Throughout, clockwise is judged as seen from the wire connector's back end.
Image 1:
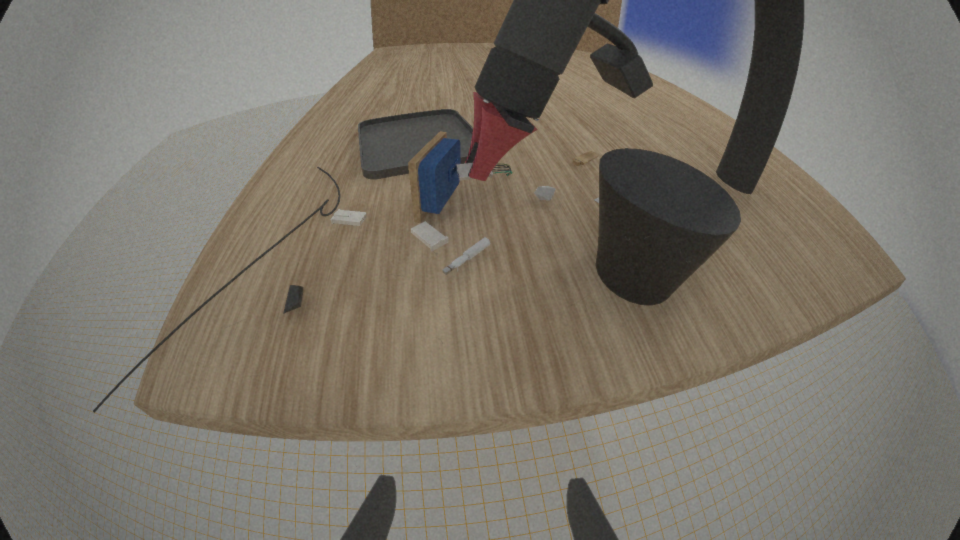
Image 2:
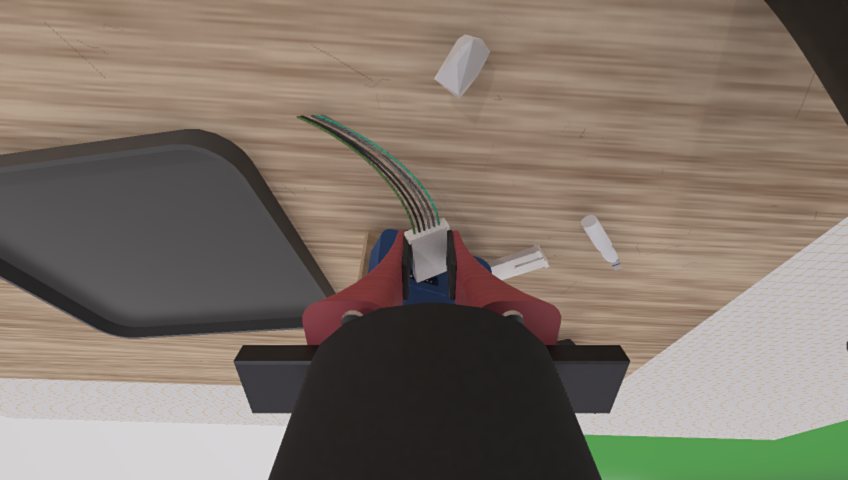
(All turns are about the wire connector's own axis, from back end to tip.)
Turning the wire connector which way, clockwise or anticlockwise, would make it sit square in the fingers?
Clockwise
